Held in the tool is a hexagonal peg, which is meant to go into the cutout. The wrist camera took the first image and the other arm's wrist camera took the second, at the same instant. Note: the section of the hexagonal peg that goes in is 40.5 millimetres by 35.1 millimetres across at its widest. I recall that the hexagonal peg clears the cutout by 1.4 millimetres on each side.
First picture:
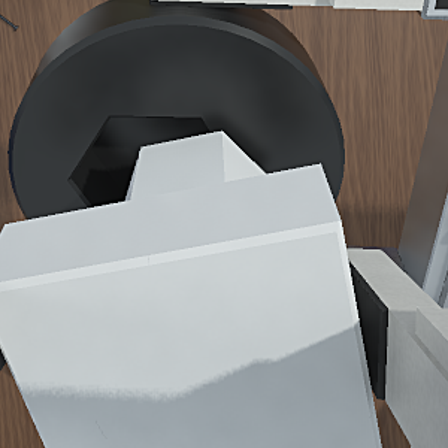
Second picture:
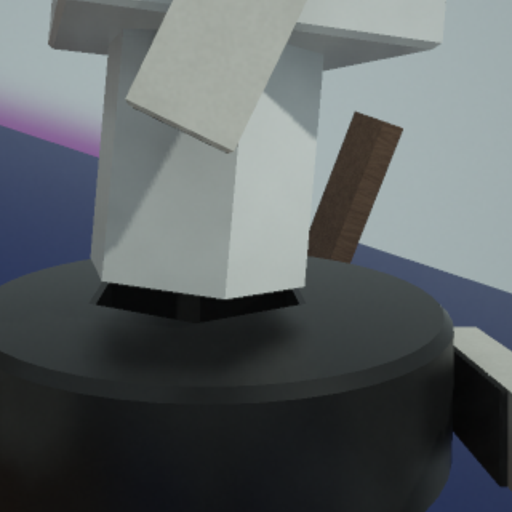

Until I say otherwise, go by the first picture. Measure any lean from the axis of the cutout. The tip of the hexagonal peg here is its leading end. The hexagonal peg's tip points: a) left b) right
b
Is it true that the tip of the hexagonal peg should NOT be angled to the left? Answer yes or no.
no
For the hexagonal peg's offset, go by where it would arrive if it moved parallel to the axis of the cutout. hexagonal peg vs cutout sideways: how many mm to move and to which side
11.1 mm, left
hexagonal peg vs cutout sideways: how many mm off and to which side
11.1 mm, right
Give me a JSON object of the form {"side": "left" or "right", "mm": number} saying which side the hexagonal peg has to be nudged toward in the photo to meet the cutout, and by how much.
{"side": "left", "mm": 11.1}
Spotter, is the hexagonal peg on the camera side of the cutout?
No
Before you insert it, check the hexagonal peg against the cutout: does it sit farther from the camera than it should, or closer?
Farther
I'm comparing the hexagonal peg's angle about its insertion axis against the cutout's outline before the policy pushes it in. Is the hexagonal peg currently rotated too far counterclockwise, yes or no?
Yes.
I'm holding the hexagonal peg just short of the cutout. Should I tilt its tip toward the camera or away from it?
Toward the camera.
